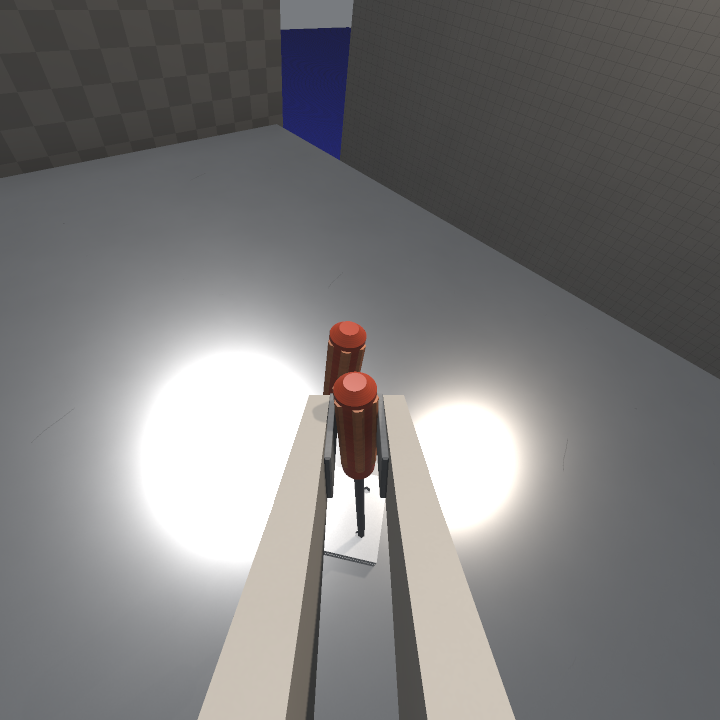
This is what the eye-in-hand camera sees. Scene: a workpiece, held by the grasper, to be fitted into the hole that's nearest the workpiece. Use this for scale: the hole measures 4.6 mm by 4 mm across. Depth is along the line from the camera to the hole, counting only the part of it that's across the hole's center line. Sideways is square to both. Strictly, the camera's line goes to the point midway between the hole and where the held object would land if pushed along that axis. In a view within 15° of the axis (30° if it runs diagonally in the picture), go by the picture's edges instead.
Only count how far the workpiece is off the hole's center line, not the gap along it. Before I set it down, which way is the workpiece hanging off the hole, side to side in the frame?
Right
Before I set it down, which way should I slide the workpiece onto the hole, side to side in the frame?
Left
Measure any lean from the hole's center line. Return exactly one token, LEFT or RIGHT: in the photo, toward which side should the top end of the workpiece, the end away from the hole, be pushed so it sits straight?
RIGHT
